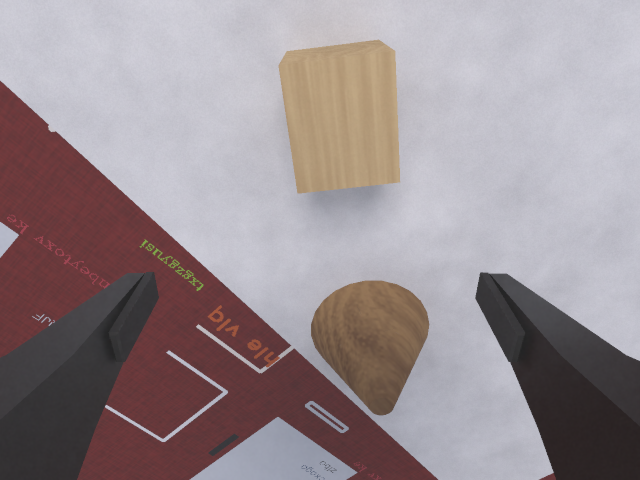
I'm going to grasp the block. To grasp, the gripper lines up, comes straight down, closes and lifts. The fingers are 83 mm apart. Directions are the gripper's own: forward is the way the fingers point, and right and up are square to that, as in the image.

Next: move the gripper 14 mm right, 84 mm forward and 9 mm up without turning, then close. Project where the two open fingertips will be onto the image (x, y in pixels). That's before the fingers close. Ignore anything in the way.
(249, 153) and (451, 154)

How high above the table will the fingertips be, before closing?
65 mm

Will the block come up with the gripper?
No.
